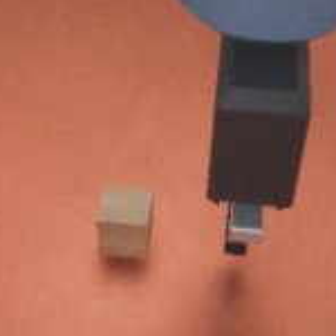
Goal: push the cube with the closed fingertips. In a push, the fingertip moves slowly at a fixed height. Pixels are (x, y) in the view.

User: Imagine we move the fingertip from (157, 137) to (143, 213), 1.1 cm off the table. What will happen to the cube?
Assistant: It slides, and turns clockwise by about 40° (seen from above).

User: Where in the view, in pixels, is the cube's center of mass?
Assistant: (125, 222)

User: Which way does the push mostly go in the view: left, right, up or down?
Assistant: down
